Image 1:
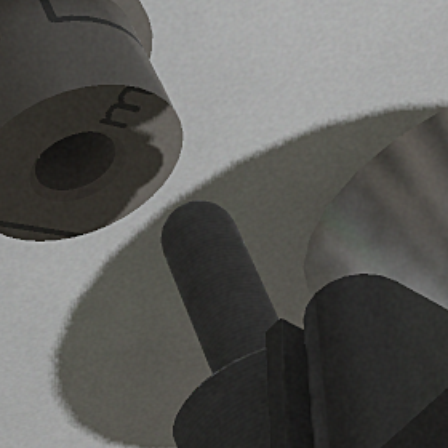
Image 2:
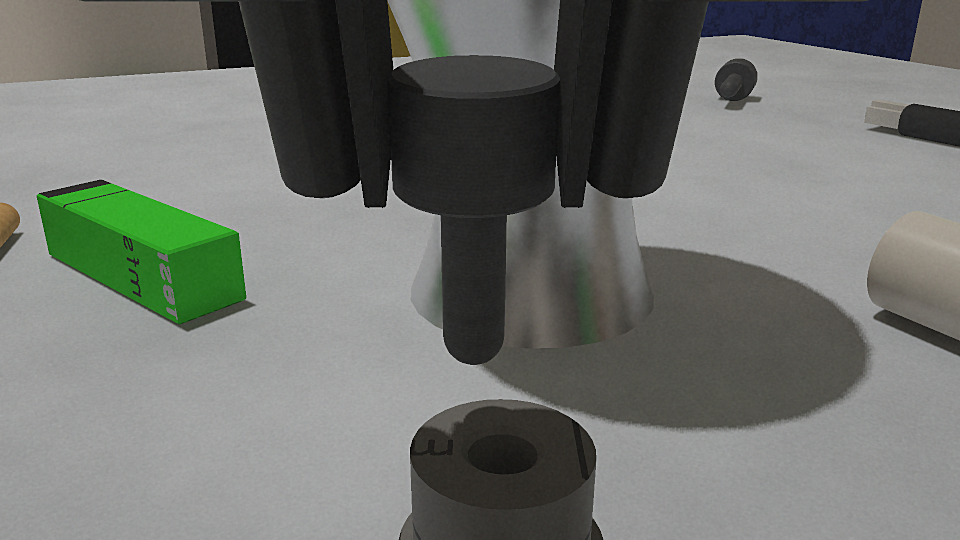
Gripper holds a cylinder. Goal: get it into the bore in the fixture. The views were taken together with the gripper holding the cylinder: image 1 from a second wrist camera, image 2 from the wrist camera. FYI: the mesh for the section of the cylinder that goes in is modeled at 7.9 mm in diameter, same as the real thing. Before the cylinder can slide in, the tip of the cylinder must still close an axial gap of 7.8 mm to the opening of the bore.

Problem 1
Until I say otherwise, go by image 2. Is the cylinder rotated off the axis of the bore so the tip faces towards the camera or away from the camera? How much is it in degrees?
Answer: 3° away
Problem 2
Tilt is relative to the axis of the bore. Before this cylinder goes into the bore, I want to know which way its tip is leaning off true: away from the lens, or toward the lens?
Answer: Away from the lens
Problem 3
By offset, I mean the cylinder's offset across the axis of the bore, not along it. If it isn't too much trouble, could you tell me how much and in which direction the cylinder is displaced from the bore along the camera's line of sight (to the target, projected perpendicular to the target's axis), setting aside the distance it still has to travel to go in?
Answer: 8.5 mm away from the camera
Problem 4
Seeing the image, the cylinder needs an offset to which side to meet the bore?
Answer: The right
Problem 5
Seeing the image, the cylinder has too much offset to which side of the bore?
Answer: The left
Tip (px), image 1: (187, 211)
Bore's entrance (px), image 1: (78, 167)
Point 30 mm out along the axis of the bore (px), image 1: (182, 405)
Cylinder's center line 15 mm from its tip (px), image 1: (236, 325)
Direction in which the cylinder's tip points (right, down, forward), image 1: [-0.33, -0.76, 0.56]
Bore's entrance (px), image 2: (502, 448)
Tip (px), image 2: (473, 359)
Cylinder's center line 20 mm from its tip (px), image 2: (473, 218)
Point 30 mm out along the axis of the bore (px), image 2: (506, 221)
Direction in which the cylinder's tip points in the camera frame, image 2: [0.00, 0.89, 0.45]
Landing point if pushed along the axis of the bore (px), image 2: (473, 410)
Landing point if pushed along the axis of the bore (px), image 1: (161, 156)
